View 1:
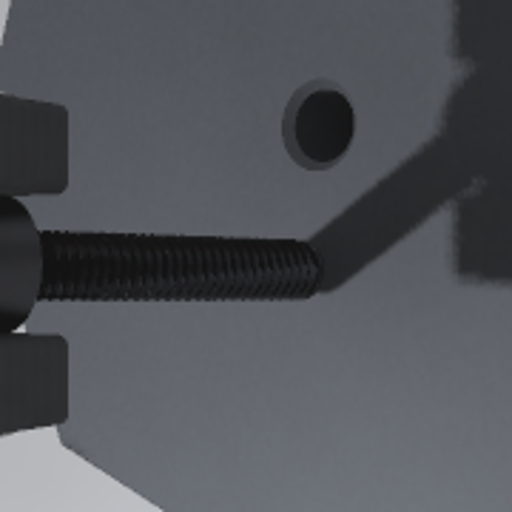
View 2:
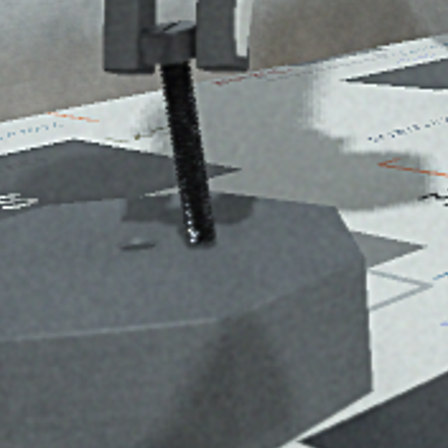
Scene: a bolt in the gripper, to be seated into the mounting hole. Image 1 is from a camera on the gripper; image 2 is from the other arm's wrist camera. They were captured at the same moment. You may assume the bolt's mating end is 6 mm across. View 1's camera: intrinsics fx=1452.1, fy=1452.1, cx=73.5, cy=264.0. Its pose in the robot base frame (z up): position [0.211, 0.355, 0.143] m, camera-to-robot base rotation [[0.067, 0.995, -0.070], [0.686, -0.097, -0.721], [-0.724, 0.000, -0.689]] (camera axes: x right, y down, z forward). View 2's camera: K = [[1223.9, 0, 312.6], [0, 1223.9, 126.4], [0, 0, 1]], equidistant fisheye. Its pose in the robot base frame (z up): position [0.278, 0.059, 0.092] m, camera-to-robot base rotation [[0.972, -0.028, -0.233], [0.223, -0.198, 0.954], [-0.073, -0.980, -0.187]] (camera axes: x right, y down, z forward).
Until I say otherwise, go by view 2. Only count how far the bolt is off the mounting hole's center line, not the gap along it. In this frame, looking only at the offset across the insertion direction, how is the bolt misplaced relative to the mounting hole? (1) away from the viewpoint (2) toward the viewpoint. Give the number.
2

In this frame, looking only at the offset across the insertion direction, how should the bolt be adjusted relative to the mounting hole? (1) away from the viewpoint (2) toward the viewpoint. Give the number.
1

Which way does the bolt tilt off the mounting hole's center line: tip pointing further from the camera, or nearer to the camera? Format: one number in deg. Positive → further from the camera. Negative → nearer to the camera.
5

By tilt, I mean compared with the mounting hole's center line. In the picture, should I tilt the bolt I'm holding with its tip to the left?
Yes

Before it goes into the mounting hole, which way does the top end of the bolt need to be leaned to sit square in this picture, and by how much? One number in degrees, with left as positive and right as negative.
-3°

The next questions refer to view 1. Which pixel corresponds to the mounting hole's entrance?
(318, 124)

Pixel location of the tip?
(303, 270)

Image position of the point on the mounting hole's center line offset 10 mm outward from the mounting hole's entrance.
(252, 117)

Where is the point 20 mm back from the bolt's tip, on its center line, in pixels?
(145, 267)

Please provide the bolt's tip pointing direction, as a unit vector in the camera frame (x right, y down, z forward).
[0.79, 0.01, 0.61]

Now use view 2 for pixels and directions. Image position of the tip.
(201, 239)

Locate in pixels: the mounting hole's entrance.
(137, 244)

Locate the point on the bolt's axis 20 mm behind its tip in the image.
(185, 138)

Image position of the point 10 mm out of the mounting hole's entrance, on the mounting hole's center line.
(132, 194)

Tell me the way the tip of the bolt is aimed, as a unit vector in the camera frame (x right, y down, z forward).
[0.12, 0.95, 0.28]

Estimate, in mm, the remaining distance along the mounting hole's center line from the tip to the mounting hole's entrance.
1.6 mm

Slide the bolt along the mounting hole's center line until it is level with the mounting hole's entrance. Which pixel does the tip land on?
(202, 247)

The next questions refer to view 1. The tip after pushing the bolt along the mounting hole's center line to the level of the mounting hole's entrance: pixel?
(313, 270)

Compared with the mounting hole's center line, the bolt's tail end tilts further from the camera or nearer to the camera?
Further

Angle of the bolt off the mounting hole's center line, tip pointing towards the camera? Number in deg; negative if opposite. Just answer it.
6
